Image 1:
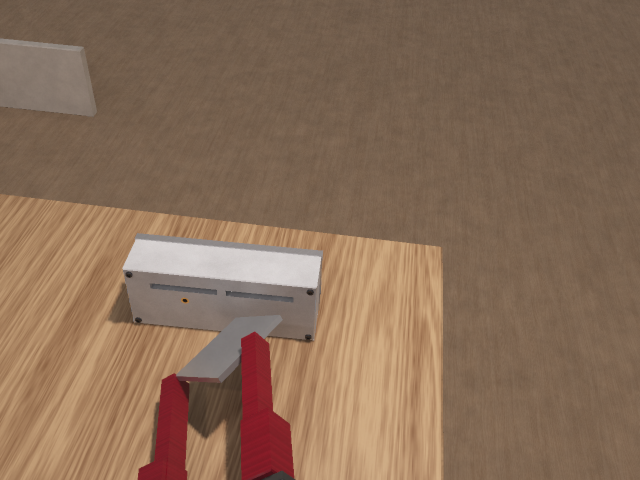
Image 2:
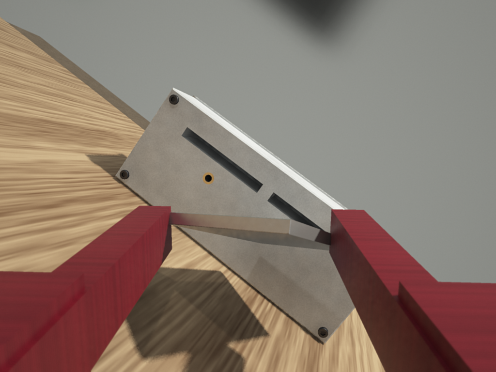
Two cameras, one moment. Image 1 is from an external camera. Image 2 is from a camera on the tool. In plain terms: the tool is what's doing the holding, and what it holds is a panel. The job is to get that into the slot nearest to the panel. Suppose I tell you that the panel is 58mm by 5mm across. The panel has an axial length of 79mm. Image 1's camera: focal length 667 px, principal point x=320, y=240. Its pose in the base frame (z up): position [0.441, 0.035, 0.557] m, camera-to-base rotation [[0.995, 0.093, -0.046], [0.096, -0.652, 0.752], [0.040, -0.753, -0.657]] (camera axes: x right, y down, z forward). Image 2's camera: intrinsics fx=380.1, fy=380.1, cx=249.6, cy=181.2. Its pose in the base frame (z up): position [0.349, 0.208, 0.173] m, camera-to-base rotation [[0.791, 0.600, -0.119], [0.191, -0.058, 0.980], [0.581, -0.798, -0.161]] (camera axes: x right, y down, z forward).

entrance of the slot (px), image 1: x=259, y=296
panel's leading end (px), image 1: x=258, y=318
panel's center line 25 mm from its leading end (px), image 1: x=240, y=336
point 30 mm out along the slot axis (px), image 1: x=253, y=322
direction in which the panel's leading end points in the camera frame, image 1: [0.55, -0.53, 0.65]
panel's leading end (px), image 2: x=307, y=243
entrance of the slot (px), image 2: x=310, y=226
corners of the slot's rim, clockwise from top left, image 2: x=273, y=192, x=355, y=253, x=348, y=262, x=267, y=200
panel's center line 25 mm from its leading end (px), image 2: x=286, y=238
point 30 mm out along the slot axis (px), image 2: x=308, y=237
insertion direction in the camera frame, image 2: [0.19, -0.06, 0.98]
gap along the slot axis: 20.8 mm
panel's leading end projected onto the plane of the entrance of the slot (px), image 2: x=308, y=235
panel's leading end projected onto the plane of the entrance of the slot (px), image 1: x=262, y=300

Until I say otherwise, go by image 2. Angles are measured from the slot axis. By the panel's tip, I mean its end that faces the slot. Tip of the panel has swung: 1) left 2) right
2

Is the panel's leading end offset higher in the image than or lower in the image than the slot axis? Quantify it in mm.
lower, 5.5 mm

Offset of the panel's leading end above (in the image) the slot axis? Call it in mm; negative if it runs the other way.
-5.5

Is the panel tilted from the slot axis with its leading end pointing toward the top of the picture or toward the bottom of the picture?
down

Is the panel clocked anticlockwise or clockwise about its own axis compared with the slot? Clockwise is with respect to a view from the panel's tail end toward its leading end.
anticlockwise
